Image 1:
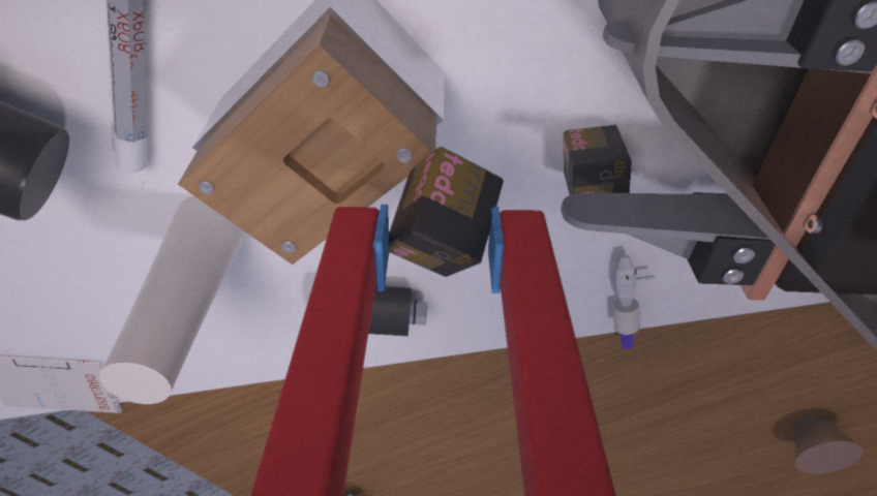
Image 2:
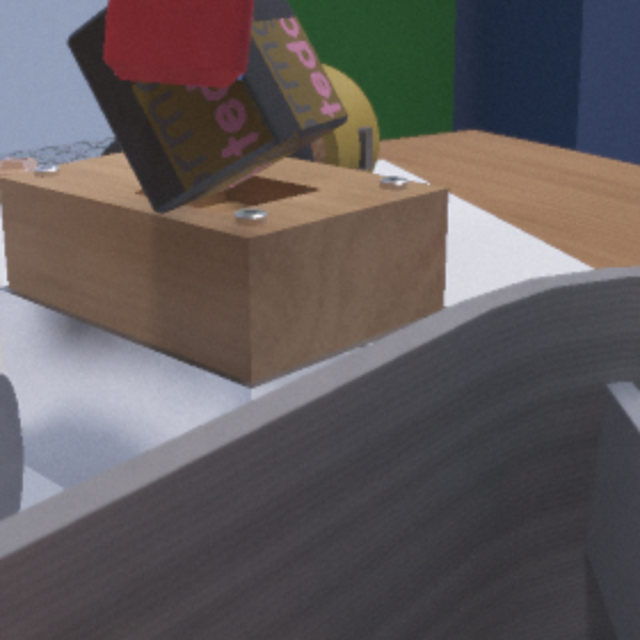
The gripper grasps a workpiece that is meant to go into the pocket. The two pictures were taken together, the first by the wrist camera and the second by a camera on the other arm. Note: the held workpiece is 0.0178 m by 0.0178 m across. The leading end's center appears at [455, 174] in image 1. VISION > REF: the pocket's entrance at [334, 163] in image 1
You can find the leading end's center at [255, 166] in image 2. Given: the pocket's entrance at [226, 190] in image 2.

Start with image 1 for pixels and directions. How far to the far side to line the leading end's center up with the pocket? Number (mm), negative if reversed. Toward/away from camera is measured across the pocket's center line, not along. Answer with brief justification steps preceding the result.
Image 1: leading end at [455, 174], pocket at [334, 163]
Image 2: leading end at [255, 166], pocket at [226, 190]
Let g be the gap along the axis, d the offset away from image 1's camera, and s the offset to the right in image 1
s ≈ 30.1 mm
In image 1 it looks -5.3 mm out along the axis: 0.57 g + 0.81 d - 0.14 s = -5.3
In image 2 it looks 2.5 mm out along the axis: 0.98 g + 0.03 d - 0.21 s = 2.5
Solving: g = 9.2 mm, d = -7.8 mm
Answer: +7.8
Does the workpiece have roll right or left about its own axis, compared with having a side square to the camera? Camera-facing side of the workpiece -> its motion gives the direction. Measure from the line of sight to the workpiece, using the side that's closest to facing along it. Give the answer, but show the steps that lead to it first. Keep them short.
Across its leading end, its midline runs from [425, 158] to [484, 188]
Square to the camera, that would run from [422, 163] to [489, 184]
So it's rolled about 20° right
Answer: Right
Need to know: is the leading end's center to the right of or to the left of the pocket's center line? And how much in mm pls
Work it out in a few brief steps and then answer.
Leading end at [455, 174], pocket at [334, 163]
Gap along the axis ≈ 9.4 mm
Pushed straight in, it lands at [455, 152]
Its miss has a component of 119.4 px right
Scale that way ≈ 3.97 px/mm
Offset = 119.4 / 3.97 = 30.1 mm
Answer: 30.1 mm right
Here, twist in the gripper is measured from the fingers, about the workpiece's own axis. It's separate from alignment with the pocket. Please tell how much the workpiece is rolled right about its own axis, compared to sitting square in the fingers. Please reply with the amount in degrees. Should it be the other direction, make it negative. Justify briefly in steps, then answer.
Across its leading end, its midline runs from [425, 158] to [484, 188]
Square in the fingers, that would run from [422, 165] to [489, 182]
So it's rolled about 26° right
Answer: +26
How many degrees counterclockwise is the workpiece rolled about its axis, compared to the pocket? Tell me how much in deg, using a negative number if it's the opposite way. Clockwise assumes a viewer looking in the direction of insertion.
+18
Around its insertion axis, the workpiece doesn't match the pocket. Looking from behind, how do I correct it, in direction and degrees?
Clockwise by 18°
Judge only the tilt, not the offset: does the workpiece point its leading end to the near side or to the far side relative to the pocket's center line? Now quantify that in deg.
29° to the near side
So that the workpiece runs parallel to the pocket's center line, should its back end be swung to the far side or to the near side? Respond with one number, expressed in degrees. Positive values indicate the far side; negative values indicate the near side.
-29
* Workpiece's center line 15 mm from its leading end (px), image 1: [438, 229]
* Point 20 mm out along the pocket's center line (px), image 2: [223, 46]
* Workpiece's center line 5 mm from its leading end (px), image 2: [234, 126]
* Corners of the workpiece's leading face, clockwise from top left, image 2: [160, 214], [278, 144], [347, 122], [237, 184]
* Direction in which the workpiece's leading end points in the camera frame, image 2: [0.46, 0.88, 0.12]
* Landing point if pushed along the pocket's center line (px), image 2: [257, 249]
